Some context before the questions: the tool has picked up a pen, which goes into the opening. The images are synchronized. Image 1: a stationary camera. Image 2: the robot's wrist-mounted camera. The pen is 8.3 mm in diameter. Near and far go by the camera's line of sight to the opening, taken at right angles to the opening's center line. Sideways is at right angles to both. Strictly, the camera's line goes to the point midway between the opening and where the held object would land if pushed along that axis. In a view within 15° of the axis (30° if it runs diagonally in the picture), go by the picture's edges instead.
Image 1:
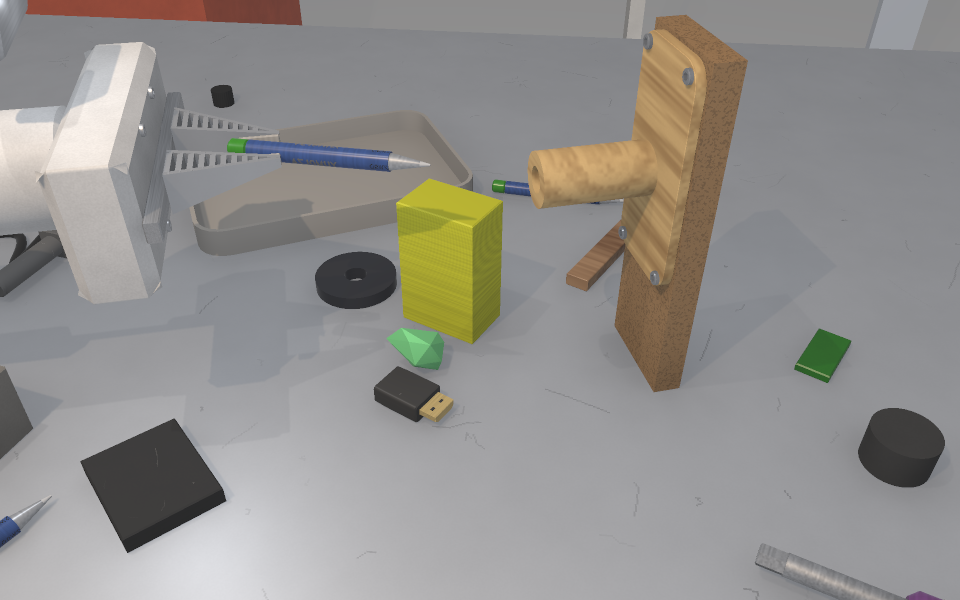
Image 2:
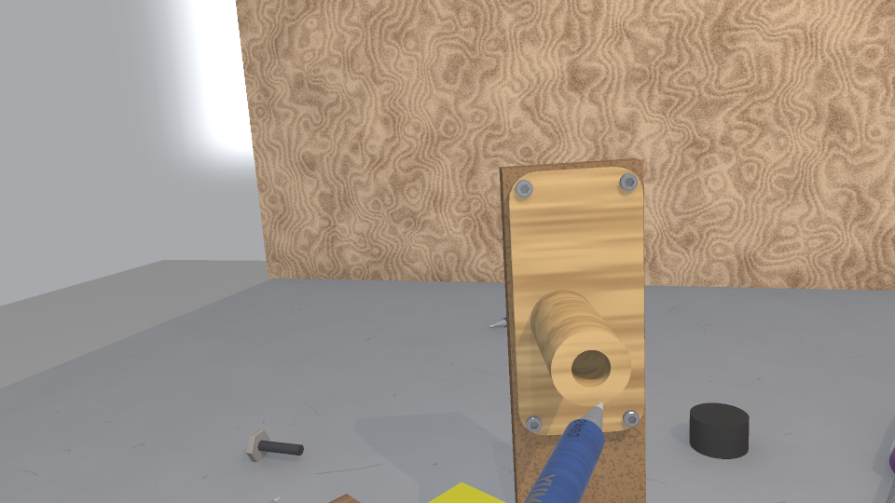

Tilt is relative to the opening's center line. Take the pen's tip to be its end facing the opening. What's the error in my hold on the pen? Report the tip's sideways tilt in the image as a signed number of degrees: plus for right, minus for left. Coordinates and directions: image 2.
23°
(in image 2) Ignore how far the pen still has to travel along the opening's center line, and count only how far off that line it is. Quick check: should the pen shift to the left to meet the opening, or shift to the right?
It should shift to the right.
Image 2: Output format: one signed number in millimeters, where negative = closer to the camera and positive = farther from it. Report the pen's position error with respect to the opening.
-10.6
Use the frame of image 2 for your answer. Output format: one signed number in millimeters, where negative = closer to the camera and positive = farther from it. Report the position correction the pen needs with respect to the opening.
10.6
